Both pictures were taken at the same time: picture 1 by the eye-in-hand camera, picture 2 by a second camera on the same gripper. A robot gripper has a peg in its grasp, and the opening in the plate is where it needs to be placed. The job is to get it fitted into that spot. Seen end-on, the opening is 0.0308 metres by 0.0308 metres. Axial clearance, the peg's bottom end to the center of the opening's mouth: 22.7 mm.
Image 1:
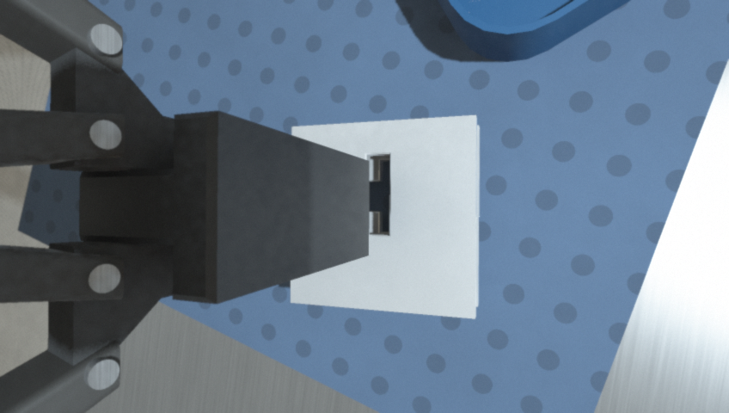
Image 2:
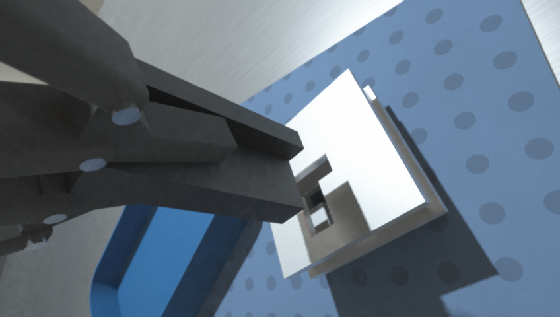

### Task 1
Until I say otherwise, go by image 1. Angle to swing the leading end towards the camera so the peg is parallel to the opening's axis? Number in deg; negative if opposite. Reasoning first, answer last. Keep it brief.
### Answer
Leading end at [327, 207]
50 mm back along its center line: [231, 207]
If it were straight, that would be at [236, 207]
The difference has a component of 5.4 px further from the camera
At about 3.86 px/mm, that's 5.4 / 3.86 = 1.4 mm
Its tail end leans asin(1.4 / 50) = 2° that way, so its leading end points nearer to the camera
Answer: -2

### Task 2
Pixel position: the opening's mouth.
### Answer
[351, 194]

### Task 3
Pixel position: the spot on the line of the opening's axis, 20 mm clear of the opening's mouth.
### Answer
[330, 192]

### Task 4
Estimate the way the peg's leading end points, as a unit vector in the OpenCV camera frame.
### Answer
[0.34, 0.01, 0.94]

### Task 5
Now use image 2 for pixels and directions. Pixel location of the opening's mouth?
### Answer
[311, 199]

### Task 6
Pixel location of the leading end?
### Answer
[284, 183]

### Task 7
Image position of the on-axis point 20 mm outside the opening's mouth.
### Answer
[280, 190]

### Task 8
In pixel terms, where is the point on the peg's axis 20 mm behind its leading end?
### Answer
[246, 172]

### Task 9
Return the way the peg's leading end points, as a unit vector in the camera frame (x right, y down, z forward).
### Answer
[0.69, 0.24, 0.68]

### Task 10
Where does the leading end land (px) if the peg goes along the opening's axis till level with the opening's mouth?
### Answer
[319, 193]

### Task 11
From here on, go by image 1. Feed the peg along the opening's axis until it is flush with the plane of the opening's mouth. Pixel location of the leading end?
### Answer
[351, 208]
